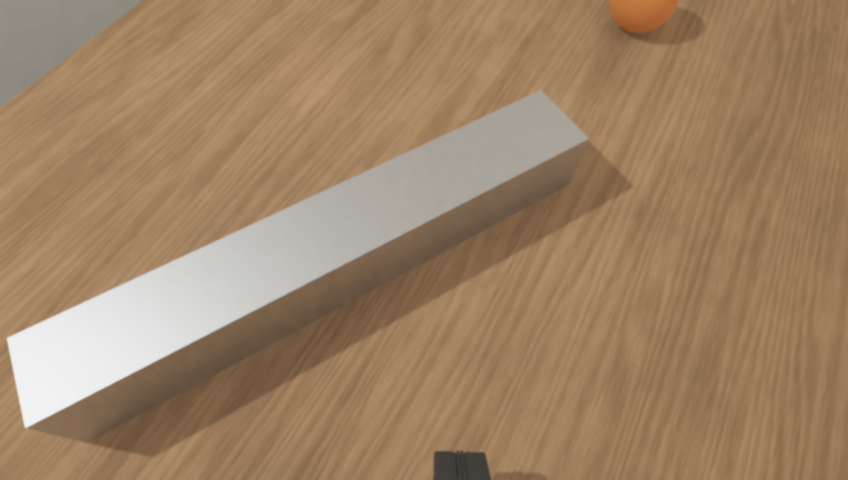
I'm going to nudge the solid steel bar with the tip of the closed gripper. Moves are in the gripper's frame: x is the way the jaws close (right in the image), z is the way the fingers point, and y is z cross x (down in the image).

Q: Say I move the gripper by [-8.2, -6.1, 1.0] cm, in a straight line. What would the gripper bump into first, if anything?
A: Nothing

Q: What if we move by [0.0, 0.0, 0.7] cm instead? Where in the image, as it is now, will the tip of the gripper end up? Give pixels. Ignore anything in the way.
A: [457, 463]

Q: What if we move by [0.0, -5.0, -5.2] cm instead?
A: [485, 357]

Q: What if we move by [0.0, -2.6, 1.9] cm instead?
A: [457, 362]

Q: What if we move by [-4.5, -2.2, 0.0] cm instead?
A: [299, 393]
